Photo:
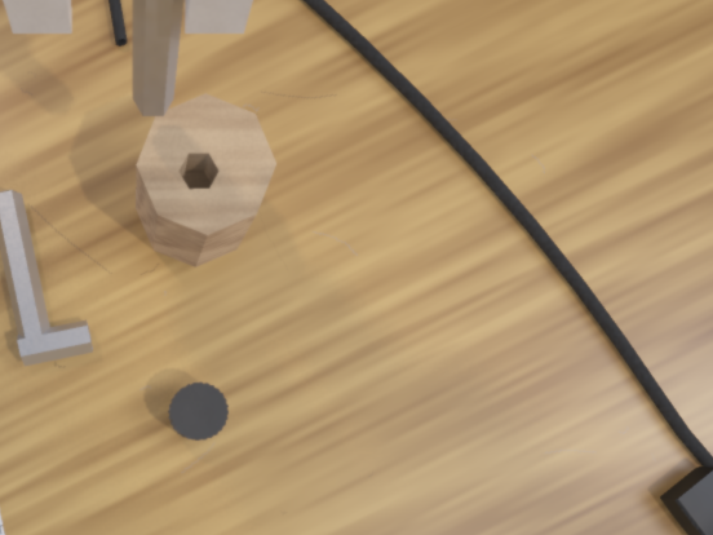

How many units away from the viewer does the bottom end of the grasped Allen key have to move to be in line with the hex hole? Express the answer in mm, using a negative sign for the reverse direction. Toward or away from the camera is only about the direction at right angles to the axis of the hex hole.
-10.7
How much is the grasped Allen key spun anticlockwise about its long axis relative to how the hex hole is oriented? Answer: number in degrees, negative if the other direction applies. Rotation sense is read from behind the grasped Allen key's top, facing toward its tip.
0
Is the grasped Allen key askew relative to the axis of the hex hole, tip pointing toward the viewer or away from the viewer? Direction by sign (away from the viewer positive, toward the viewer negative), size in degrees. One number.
-3
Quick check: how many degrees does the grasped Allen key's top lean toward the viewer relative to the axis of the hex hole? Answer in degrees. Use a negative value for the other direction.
-3
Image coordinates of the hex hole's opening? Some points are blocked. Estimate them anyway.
(198, 171)
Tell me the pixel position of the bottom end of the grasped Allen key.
(153, 100)
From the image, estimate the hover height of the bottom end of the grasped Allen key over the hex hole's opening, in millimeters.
10.1 mm
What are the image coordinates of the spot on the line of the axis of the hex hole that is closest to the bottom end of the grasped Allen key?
(203, 154)
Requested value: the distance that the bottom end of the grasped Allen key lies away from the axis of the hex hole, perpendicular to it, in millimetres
17.3 mm
